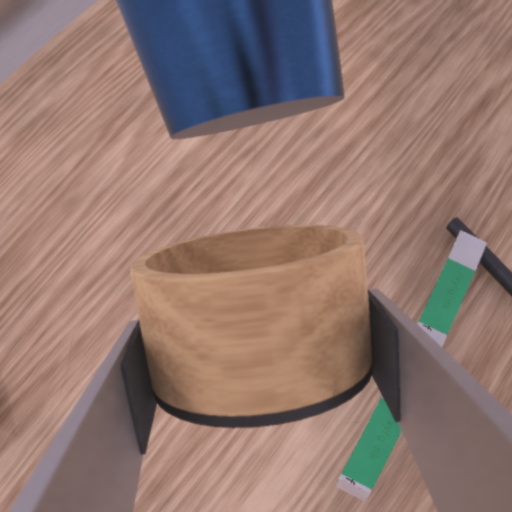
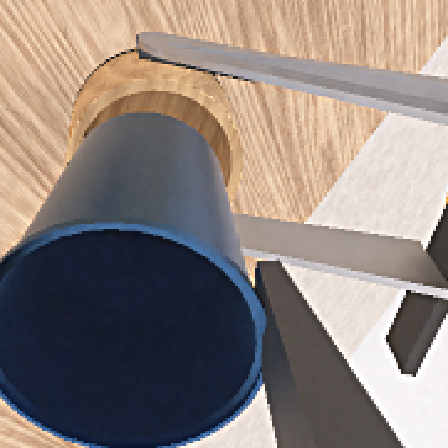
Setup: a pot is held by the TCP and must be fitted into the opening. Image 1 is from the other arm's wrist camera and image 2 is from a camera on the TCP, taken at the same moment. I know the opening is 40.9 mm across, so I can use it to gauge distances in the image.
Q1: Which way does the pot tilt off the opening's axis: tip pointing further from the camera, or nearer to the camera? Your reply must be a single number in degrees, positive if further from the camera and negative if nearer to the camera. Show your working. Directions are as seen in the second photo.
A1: Tip at (146, 183)
50 mm back along its center line: (126, 311)
If it were straight, that would be at (152, 294)
The difference has a component of 17.2 px further from the camera
At about 4.47 px/mm, that's 17.2 / 4.47 = 3.8 mm
Its back end leans asin(3.8 / 50) = 4° that way, so its tip points nearer to the camera
So: -4
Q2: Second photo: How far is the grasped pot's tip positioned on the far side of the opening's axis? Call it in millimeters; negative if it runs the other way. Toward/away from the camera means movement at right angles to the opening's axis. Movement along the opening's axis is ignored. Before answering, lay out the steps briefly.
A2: The second photo: tip at (146, 183), opening at (154, 166)
The first photo: tip at (257, 117), opening at (245, 247)
Let g be the gap along the axis, d the offset away from the second photo's camera, and s the offset to the right in the second photo
s ≈ -2.4 mm
In the second photo it looks 3.7 mm out along the axis: 0.39 g + 0.92 d + 0.01 s = 3.7
In the first photo it looks 25.7 mm out along the axis: 0.98 g - 0.05 d - 0.18 s = 25.7
Solving: g = 25.4 mm, d = -6.7 mm
So: -6.7
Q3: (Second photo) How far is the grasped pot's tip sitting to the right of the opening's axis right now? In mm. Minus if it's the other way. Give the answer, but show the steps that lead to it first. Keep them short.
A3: Tip at (146, 183), opening at (154, 166)
Gap along the axis ≈ 25.4 mm
Pushed straight in, it lands at (144, 142)
Its miss has a component of 9.2 px to the left
Scale that way ≈ 3.81 px/mm
Offset = 9.2 / 3.81 = 2.4 mm
So: -2.4
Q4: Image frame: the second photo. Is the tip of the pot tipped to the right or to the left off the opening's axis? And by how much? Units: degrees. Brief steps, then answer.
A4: Tip at (146, 183)
50 mm back along its center line: (126, 311)
If it were straight, that would be at (152, 294)
The difference has a component of 27.5 px to the left
At about 5.32 px/mm, that's 27.5 / 5.32 = 5.2 mm
Its back end leans asin(5.2 / 50) = 6° that way, so its tip points to the right
So: right, 6°
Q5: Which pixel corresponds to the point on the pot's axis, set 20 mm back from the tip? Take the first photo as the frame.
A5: (233, 24)
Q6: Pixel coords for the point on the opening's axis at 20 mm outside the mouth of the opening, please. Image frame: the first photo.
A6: (232, 147)
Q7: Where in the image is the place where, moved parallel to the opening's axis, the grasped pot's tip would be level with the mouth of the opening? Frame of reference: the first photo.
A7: (273, 239)
